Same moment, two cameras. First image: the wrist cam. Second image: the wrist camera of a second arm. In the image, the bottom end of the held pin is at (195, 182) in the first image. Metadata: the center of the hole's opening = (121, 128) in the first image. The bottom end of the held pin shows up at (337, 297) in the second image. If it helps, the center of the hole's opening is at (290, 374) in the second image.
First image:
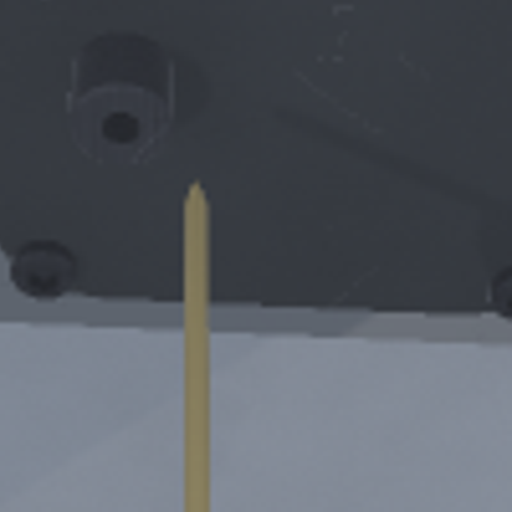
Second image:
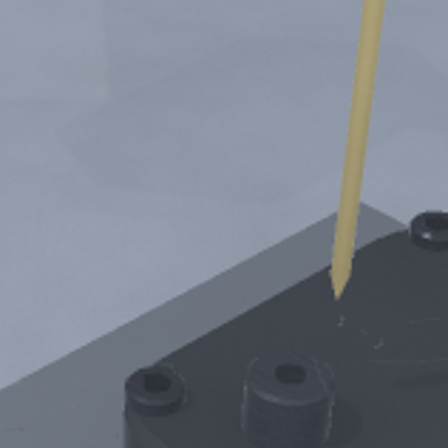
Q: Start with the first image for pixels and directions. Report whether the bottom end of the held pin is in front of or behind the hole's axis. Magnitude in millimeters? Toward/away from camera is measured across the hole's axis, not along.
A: Behind, 0.1 mm
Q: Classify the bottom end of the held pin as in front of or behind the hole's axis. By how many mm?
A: Behind, 0.1 mm
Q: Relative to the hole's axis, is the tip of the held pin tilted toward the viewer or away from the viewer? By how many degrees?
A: Toward, 0.3°
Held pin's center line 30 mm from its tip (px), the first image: (197, 474)
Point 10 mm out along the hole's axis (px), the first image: (118, 214)
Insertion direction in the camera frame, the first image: [0.00, -0.83, 0.56]
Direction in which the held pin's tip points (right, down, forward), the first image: [-0.01, -0.83, 0.56]
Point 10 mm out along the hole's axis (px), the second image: (298, 289)
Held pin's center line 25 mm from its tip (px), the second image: (366, 63)
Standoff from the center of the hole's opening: 6.1 mm
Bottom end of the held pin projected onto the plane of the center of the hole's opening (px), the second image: (331, 348)
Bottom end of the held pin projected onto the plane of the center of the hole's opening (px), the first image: (195, 130)
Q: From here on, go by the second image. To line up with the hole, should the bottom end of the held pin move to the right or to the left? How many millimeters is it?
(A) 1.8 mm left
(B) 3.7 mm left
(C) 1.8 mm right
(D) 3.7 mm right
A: B
